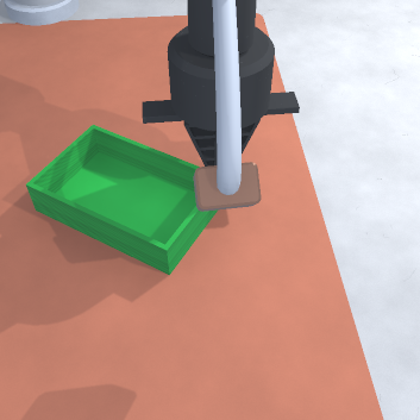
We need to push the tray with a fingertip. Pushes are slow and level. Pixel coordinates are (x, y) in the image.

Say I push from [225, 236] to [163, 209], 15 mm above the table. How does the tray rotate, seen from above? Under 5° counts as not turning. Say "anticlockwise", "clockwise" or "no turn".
no turn
